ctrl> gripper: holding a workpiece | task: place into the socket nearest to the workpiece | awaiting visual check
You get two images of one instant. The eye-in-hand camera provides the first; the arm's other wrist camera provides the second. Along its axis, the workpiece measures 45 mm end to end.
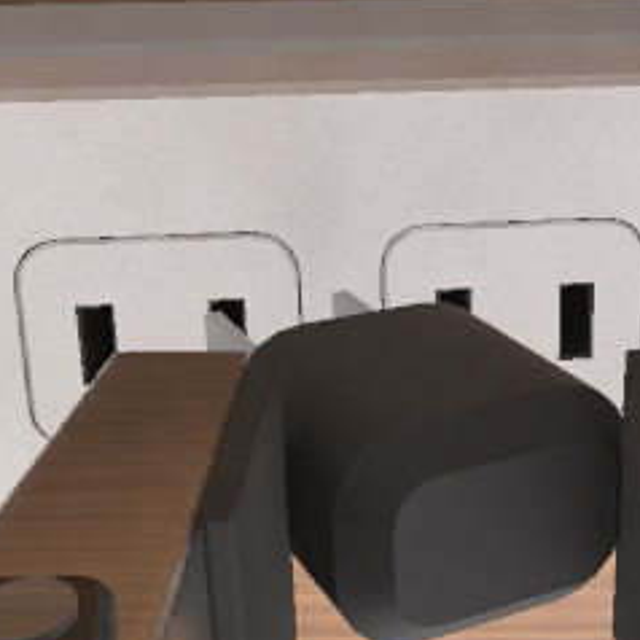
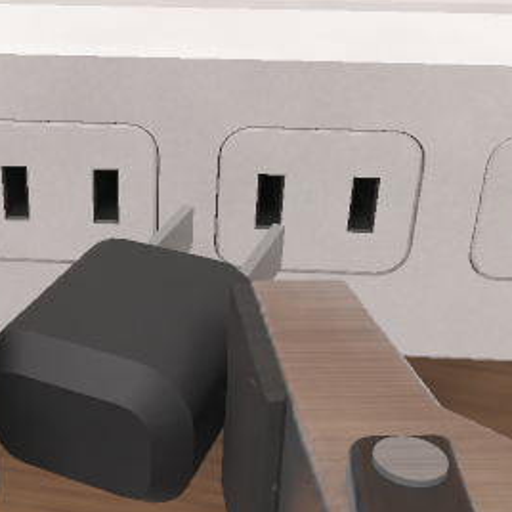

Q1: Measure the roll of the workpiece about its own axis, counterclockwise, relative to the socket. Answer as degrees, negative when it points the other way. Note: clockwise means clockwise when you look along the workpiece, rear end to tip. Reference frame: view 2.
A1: 0.0

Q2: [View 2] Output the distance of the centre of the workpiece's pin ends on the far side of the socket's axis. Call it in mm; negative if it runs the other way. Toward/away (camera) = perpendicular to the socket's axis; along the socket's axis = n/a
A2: 0

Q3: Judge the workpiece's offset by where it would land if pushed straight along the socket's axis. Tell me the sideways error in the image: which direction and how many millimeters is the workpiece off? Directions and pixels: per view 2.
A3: Left, 12 mm

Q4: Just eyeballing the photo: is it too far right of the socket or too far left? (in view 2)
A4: It's too far left.

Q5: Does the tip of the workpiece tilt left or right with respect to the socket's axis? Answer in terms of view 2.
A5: right

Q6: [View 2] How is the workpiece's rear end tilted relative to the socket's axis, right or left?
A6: left
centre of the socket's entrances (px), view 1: (163, 341)
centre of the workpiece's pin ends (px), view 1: (277, 331)
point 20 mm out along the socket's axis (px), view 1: (139, 424)
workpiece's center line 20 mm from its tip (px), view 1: (360, 403)
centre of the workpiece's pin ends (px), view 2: (232, 234)
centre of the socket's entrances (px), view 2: (316, 204)
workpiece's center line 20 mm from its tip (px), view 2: (173, 307)
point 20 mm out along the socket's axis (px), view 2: (333, 278)
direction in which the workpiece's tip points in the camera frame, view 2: [0.43, -0.42, 0.80]
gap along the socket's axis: 5 mm
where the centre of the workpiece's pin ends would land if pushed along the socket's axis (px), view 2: (232, 216)
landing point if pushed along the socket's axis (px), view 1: (278, 313)
